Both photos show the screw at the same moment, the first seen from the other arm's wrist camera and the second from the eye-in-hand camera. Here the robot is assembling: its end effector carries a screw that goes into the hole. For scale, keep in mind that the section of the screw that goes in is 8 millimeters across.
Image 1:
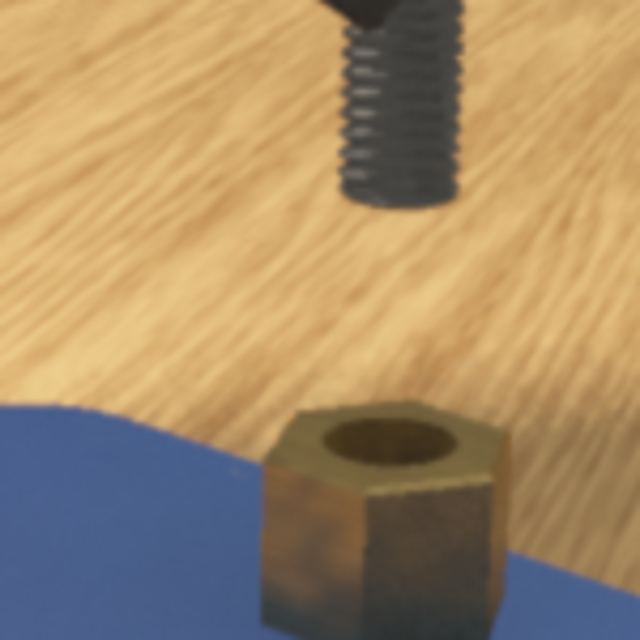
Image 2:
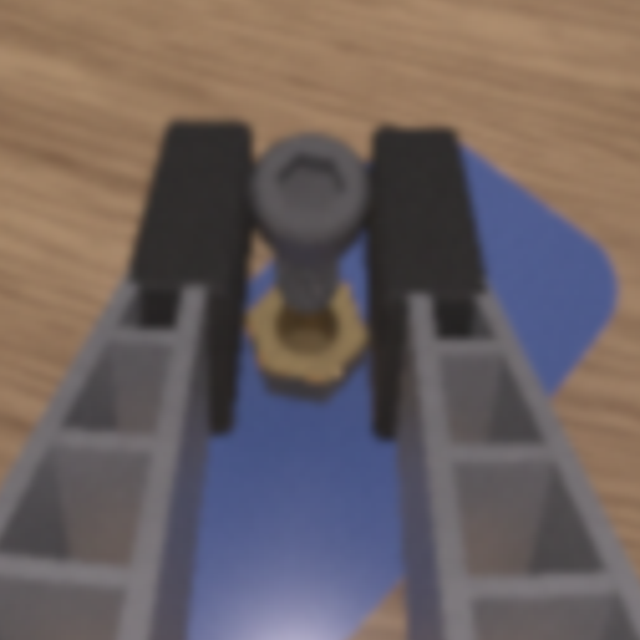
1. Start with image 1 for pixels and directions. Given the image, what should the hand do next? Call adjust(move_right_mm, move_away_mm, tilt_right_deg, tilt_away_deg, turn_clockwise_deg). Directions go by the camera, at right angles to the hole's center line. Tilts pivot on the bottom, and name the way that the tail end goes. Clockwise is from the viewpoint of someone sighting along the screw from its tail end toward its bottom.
adjust(0.0, -0.1, 0, 0, 0)
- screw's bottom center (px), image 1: (398, 194)
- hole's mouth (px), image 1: (390, 441)
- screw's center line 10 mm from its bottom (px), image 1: (403, 41)
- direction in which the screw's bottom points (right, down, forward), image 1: [-0.08, 0.93, 0.35]
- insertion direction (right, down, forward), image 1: [-0.08, 0.93, 0.35]
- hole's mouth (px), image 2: (307, 325)
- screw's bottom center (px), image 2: (307, 283)
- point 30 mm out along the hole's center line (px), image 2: (309, 244)
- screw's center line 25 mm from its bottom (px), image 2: (310, 201)
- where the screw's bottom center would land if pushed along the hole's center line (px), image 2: (306, 325)
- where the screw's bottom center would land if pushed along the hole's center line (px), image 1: (391, 440)
